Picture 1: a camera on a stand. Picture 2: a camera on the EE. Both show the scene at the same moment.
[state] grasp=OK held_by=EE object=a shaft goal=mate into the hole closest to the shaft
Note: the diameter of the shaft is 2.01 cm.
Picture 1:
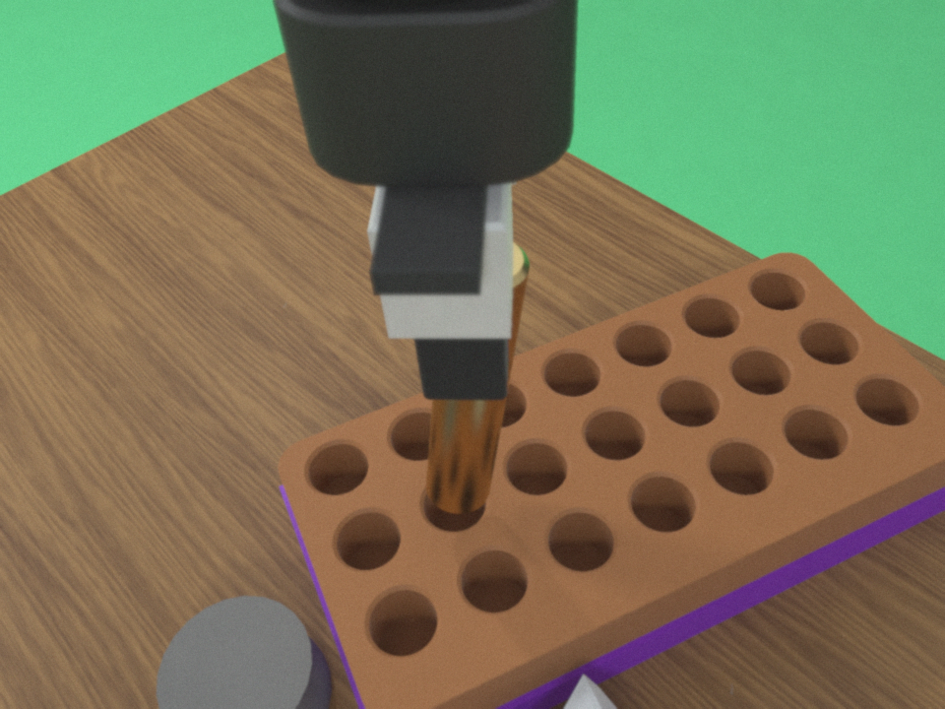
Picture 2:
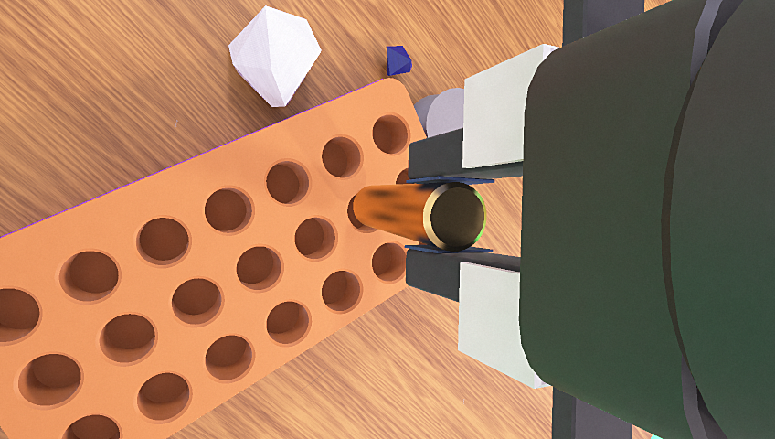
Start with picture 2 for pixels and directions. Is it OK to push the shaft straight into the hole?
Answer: Not yet. Swing the shaft's tail end 2 degrees toward the top of the picture and 8 degrees further from the camera, pivoting on its tip. Shift the shaft 2.5 mm toward the bottom of the picture and 2.0 mm further from the camera. Then slide it straight in.
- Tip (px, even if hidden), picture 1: (457, 488)
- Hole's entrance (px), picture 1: (454, 501)
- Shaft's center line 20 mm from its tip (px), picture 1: (462, 451)
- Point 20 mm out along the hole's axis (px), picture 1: (449, 468)
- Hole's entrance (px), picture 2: (367, 211)
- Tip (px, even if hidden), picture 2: (372, 206)
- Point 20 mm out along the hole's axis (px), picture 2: (383, 211)
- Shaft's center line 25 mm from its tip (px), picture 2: (387, 207)
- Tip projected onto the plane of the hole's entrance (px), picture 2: (363, 206)
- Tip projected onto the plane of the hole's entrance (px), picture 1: (460, 508)
